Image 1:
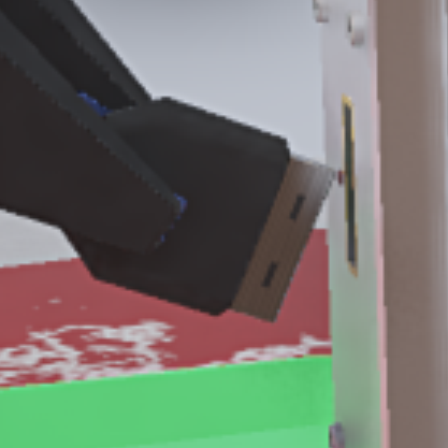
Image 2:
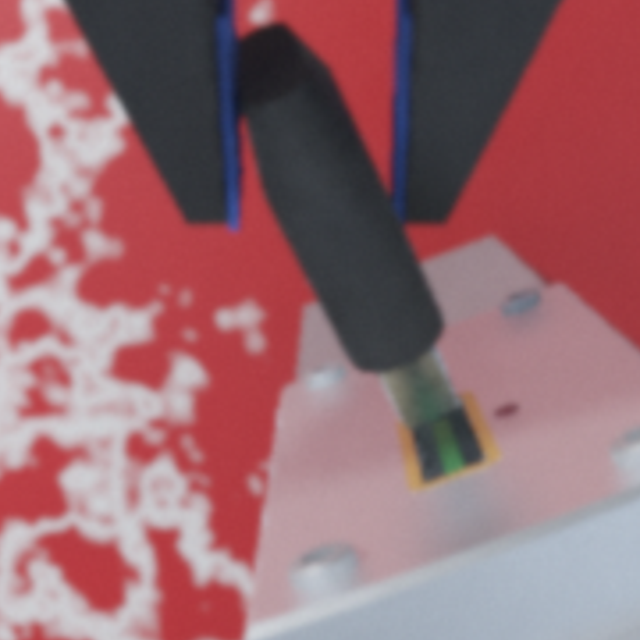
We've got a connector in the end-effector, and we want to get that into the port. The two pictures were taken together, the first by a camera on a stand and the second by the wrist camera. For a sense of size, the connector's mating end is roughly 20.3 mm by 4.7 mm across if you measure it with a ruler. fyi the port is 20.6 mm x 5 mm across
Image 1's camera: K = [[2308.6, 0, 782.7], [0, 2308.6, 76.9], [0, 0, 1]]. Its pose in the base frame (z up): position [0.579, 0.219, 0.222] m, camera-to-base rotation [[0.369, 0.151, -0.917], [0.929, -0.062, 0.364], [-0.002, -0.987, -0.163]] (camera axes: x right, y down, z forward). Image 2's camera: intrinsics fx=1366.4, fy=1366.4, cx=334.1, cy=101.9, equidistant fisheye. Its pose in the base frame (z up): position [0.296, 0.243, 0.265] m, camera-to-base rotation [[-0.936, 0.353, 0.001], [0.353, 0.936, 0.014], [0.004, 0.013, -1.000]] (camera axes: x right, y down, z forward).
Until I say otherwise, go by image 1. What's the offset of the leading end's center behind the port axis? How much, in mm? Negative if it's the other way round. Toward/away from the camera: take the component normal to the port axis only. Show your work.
Image 1: leading end at (301, 244), port at (350, 185)
Image 2: leading end at (407, 348), port at (443, 437)
Let g be the gap along the axis, d the offset away from image 1's camera, and s the offset downward in image 1
s ≈ 6.7 mm
In image 1 it looks 6.4 mm out along the axis: 0.98 g + 0.18 d = 6.4
In image 2 it looks -0.2 mm across the axis (right is positive): 0.98 d - 0.21 s = -0.2
Solving: g = 6.3 mm, d = 1.2 mm
Answer: +1.2
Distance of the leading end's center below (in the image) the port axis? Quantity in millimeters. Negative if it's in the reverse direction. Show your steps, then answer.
Leading end at (301, 244), port at (350, 185)
Gap along the axis ≈ 6.4 mm
Pushed straight in, it lands at (352, 239)
Its miss has a component of 53.8 px toward the bottom of the picture
Scale that way ≈ 8.02 px/mm
Offset = 53.8 / 8.02 = 6.7 mm
Answer: +6.7
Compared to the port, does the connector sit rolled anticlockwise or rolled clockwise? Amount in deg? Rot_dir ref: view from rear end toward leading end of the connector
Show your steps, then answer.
Across its leading end, its midline runs from (270, 320) to (332, 168)
Matched to the port, that would run from (270, 320) to (332, 168)
So it's rolled about 0°
Answer: 0°
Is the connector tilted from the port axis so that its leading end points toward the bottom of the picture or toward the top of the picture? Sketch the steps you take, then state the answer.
Leading end at (301, 244)
10 mm back along its center line: (226, 219)
If it were straight, that would be at (219, 251)
The difference has a component of 31.4 px toward the top of the picture
At about 8.19 px/mm, that's 31.4 / 8.19 = 3.8 mm
Its rear end leans asin(3.8 / 10) = 22° that way, so its leading end points toward the bottom of the picture
Answer: down
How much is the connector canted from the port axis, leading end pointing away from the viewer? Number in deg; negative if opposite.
+10
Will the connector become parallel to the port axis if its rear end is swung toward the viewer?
no
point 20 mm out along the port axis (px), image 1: (185, 198)
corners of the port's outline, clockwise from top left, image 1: (343, 101), (351, 107), (356, 270), (349, 261)
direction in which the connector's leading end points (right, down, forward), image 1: [0.82, 0.34, 0.46]
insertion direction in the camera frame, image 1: [0.93, -0.06, 0.36]
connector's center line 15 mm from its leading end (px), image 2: (337, 205)
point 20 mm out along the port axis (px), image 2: (353, 199)
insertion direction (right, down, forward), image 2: [0.35, 0.94, 0.01]
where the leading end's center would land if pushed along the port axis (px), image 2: (433, 417)
